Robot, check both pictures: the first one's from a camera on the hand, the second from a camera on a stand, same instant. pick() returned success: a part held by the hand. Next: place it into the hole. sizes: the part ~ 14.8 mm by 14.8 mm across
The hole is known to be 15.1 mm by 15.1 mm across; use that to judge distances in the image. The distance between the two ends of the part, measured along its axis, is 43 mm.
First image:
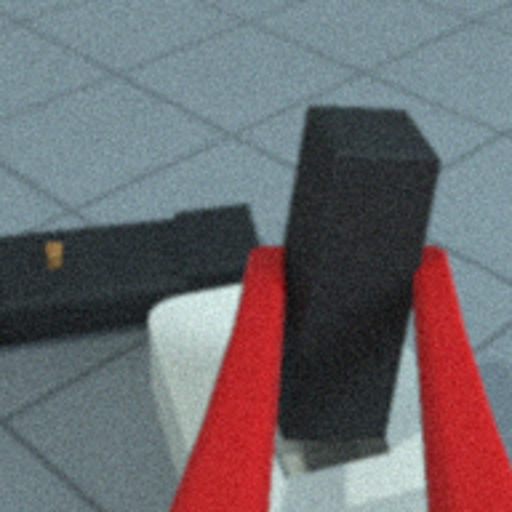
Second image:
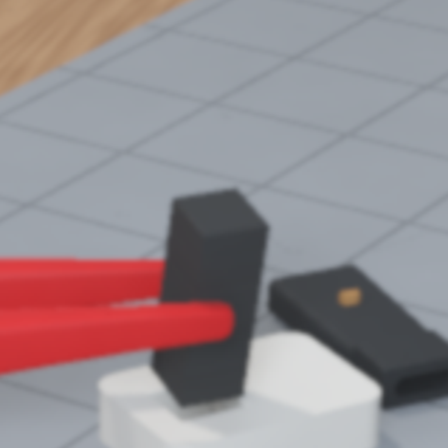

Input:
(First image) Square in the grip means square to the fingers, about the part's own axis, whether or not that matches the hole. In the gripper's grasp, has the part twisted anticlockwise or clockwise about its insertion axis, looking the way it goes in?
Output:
Anticlockwise
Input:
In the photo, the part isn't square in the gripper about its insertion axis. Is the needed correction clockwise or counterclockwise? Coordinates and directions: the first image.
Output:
Clockwise
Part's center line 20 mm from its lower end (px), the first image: [344, 281]
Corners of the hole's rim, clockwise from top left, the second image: [147, 392], [210, 377], [246, 404], [182, 420]
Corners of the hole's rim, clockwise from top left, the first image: [255, 403], [353, 381], [389, 451], [284, 476]
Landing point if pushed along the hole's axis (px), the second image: [196, 398]
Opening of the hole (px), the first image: [320, 426]
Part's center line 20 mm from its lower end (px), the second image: [207, 304]
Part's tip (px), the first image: [320, 408]
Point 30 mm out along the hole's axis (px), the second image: [197, 266]
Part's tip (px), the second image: [196, 385]
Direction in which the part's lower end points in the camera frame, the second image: [-0.10, 0.80, 0.60]
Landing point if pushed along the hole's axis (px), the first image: [320, 427]
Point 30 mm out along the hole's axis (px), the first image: [319, 242]
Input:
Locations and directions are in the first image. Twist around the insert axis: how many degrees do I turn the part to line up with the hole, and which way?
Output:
3°, counterclockwise
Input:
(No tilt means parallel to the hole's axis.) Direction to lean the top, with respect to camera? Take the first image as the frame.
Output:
Toward the camera.
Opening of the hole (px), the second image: [196, 398]
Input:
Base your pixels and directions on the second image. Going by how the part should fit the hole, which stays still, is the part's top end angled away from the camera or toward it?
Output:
The top end is angled 9 degrees toward the camera.
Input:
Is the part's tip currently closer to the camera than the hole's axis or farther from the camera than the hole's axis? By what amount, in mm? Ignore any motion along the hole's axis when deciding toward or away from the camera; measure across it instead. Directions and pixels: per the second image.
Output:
0.0 mm
